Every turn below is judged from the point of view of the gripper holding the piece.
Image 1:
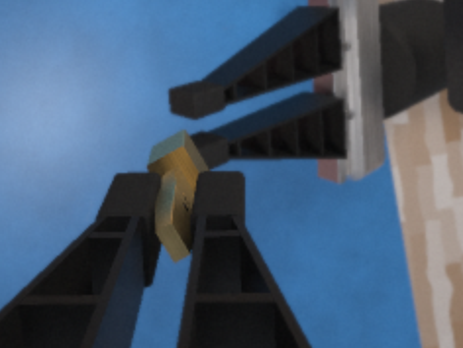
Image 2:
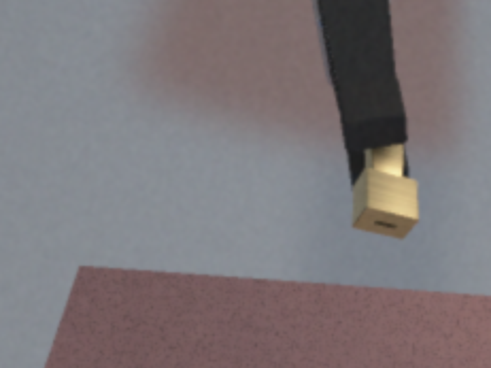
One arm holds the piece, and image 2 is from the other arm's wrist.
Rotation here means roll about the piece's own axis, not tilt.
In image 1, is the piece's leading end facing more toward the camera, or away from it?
away

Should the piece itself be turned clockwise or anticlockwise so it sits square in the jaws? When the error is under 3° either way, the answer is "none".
clockwise

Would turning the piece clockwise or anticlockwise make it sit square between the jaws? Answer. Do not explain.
clockwise
